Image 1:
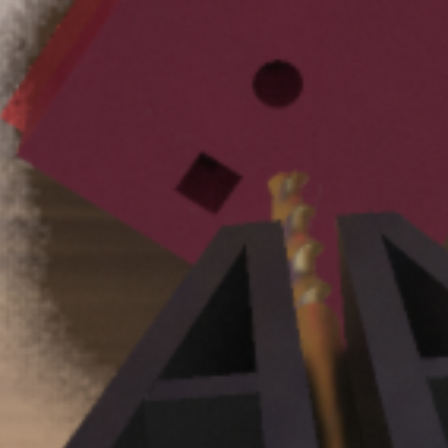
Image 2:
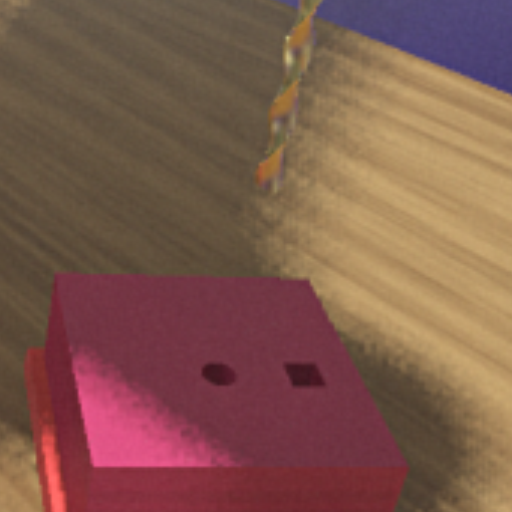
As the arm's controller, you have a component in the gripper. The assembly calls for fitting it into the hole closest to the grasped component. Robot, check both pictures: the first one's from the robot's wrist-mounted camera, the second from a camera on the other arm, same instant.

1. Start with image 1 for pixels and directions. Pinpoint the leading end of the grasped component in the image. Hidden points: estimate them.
(288, 180)

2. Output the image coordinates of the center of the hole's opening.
(277, 84)

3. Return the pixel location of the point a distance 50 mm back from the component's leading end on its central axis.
(329, 416)

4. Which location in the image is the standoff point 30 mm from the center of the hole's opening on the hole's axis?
(293, 171)

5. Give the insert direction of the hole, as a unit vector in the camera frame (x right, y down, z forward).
[0.00, -0.28, 0.96]

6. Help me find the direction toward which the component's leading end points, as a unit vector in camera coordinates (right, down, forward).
[-0.01, -0.28, 0.96]

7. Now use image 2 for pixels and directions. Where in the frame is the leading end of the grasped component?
(266, 186)

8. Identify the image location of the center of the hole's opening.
(218, 374)

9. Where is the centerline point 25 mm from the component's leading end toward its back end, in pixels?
(307, 7)

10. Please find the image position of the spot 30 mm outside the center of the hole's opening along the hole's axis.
(259, 197)

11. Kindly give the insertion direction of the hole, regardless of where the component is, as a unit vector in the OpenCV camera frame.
[-0.09, 0.87, 0.49]

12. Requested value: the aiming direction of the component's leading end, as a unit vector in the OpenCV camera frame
[-0.09, 0.87, 0.49]

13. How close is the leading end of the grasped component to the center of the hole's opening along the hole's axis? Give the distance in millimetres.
32.0 mm

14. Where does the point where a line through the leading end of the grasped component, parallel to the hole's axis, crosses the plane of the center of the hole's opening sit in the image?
(222, 375)

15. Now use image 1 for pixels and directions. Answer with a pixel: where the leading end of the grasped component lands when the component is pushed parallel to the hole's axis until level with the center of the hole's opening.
(272, 86)

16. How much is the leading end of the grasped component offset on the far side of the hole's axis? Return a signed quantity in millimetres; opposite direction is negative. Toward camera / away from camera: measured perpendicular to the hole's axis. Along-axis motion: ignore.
0.2

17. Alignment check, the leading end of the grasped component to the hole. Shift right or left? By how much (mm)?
right, 0.5 mm

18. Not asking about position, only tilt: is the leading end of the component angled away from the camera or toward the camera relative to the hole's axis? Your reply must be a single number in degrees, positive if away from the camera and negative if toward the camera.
0
